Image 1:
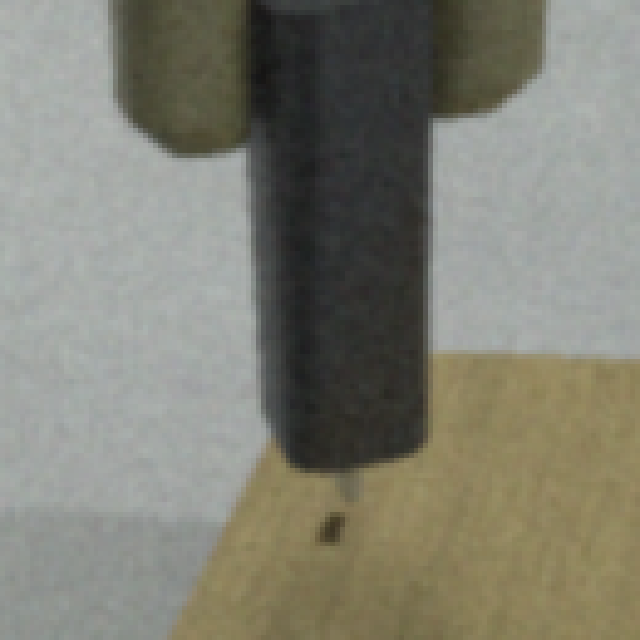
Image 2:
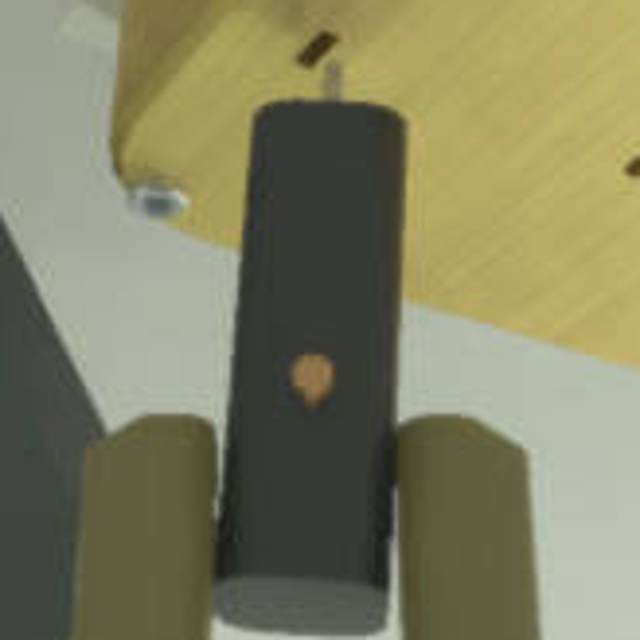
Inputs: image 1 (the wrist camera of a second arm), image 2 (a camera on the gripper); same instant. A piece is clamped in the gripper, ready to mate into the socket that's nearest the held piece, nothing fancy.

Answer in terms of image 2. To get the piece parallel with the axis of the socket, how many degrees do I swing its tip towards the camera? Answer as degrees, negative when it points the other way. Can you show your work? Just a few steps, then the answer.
Tip at [333, 73]
30 mm back along its center line: [304, 558]
If it were straight, that would be at [323, 547]
The difference has a component of 13.0 px farther from the camera
At about 7.07 px/mm, that's 13.0 / 7.07 = 1.8 mm
Its tail end leans asin(1.8 / 30) = 3° that way, so its tip points closer to the camera
Answer: -3
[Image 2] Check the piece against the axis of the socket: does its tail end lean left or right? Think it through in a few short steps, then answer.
Tip at [333, 73]
30 mm back along its center line: [304, 558]
If it were straight, that would be at [323, 547]
The difference has a component of 18.9 px left
At about 19.34 px/mm, that's 18.9 / 19.34 = 1.0 mm
Its tail end leans asin(1.0 / 30) = 2° that way, so its tip points right
Answer: Left
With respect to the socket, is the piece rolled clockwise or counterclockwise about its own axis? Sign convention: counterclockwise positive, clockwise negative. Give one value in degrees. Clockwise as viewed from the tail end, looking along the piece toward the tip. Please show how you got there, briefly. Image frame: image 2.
Across its tip, its midline runs from [326, 73] to [341, 74]
Matched to the socket, that would run from [327, 71] to [340, 76]
So it's rolled about 29° counterclockwise
Answer: 29
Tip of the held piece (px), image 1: [345, 491]
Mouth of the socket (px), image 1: [331, 527]
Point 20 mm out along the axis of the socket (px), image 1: [327, 226]
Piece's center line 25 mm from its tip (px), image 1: [336, 108]
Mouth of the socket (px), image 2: [316, 50]
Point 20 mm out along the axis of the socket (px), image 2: [307, 342]
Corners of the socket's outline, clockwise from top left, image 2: [321, 30], [341, 37], [311, 70], [291, 63]
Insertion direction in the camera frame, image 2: [0.04, -0.86, 0.51]
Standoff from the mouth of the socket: 2.1 mm
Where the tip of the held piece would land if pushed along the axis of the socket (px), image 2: [334, 45]
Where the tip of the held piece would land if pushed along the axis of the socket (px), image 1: [345, 520]
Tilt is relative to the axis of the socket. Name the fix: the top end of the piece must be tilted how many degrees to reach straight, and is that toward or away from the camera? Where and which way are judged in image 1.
4 degrees away from the camera
